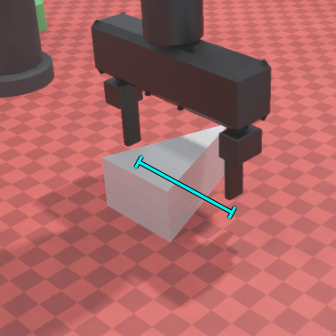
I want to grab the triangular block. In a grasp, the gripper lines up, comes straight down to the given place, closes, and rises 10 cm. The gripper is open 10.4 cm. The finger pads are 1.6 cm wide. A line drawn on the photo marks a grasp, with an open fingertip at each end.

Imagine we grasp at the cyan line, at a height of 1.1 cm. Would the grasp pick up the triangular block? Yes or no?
Yes
